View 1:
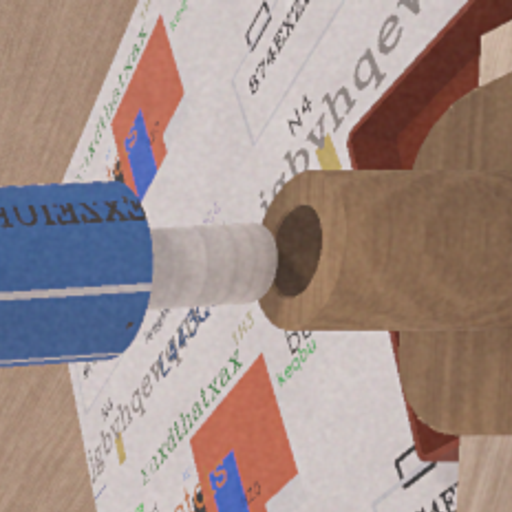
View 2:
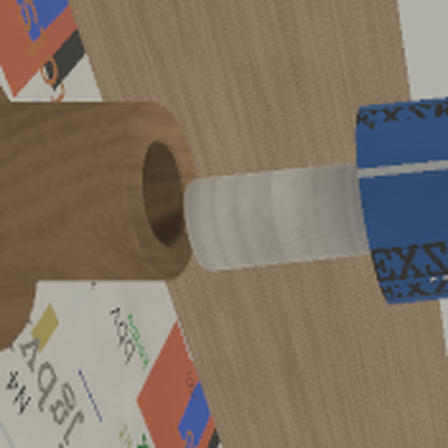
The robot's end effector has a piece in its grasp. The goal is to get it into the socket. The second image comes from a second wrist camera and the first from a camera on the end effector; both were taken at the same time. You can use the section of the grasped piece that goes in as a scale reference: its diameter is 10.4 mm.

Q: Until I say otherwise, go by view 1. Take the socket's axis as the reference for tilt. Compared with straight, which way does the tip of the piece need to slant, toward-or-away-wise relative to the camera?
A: Toward the camera
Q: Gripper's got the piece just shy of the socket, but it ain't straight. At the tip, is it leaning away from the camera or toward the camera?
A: Away
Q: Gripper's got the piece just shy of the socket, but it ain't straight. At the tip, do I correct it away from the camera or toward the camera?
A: Toward
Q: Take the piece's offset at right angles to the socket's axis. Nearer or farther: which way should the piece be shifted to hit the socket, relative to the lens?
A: Nearer
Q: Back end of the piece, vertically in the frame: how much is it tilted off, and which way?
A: 3°, down
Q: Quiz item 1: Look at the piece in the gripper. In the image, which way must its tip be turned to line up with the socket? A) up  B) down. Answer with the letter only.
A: B
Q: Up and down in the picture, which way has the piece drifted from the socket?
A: Down
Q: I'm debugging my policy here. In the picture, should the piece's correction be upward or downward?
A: Upward
